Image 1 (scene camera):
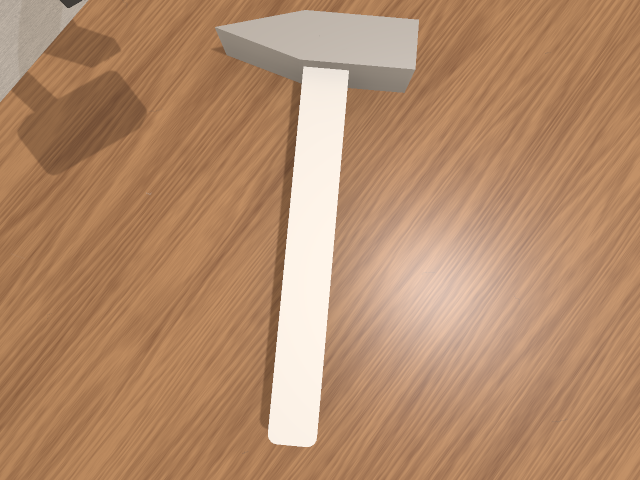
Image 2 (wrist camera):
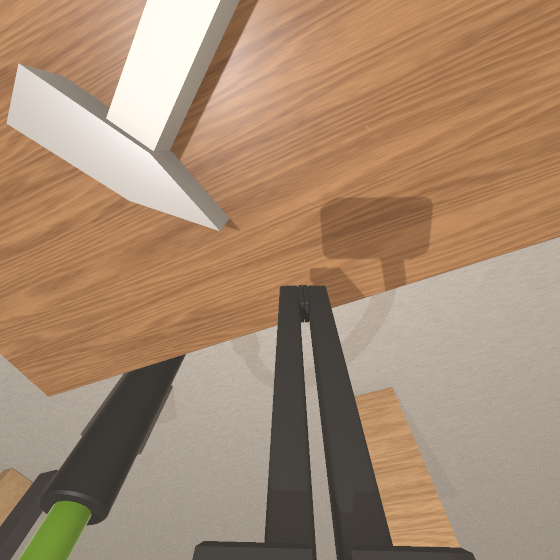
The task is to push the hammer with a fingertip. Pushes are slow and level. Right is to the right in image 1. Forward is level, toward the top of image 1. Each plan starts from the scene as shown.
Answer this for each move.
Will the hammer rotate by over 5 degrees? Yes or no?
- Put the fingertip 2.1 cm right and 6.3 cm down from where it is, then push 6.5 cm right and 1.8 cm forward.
Yes
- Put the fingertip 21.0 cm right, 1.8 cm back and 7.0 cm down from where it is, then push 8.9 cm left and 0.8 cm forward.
No
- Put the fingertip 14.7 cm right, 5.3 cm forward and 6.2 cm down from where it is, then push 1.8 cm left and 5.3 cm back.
No
